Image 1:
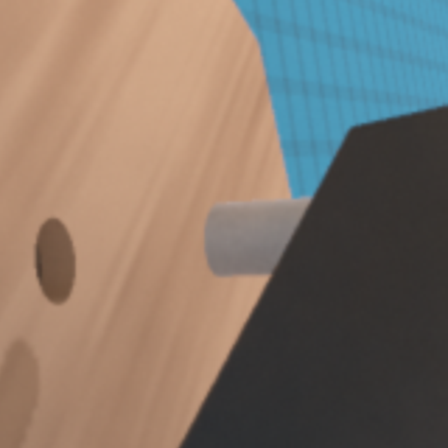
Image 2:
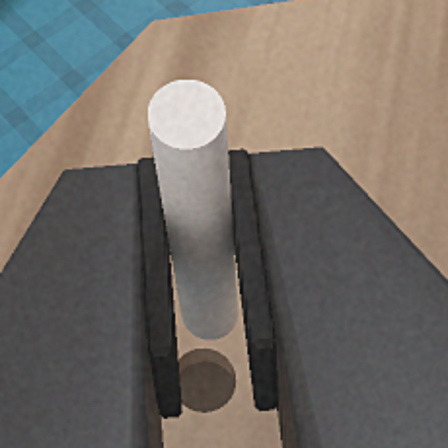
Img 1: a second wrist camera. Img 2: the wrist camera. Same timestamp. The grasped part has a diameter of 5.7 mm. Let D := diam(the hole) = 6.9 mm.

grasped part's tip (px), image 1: (219, 239)
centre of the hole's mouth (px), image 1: (55, 260)
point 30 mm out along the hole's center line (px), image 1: (405, 202)
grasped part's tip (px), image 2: (209, 310)
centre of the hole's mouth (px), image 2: (203, 379)
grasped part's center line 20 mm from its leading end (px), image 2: (199, 225)
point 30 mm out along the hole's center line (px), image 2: (185, 228)
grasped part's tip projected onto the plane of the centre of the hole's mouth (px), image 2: (216, 374)
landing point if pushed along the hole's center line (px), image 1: (64, 265)
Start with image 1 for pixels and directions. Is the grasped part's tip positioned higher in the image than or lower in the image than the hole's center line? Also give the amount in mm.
0.5 mm lower
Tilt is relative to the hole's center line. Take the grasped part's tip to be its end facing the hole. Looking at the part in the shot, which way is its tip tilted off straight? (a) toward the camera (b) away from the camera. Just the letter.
b
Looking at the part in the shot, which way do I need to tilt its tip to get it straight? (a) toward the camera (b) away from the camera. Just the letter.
a
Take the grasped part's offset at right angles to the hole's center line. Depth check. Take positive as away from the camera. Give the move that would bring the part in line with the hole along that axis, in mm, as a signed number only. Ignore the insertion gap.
-1.4
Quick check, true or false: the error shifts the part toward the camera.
False
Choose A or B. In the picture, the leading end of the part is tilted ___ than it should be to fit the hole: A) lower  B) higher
B
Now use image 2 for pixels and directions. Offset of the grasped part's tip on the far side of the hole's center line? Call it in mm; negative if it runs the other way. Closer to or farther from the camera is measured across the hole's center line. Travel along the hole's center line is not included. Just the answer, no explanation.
0.4
